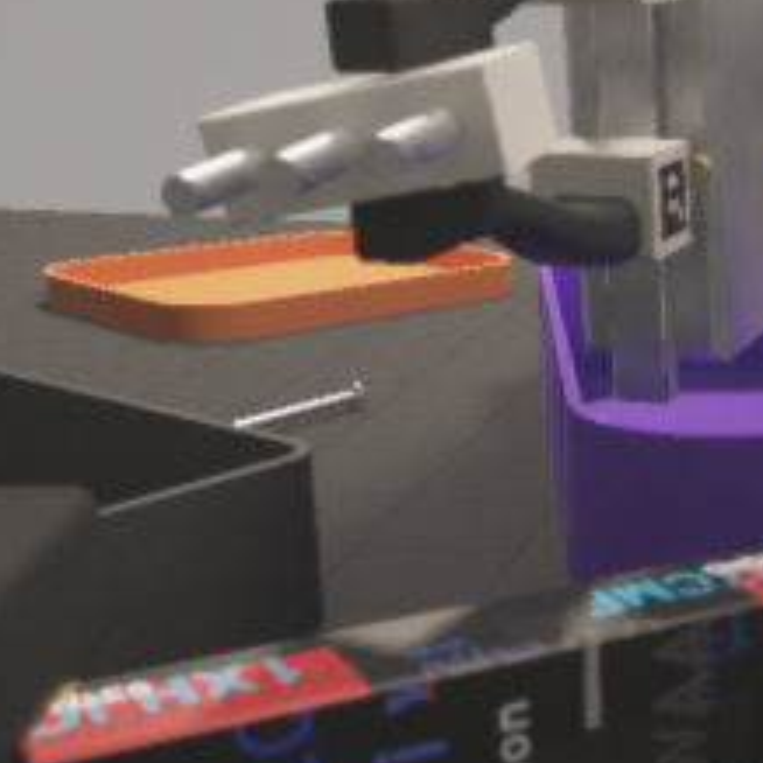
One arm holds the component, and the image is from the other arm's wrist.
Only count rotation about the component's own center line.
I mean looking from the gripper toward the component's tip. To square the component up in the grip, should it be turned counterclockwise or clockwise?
Counterclockwise

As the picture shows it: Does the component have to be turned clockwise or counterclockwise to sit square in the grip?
Clockwise
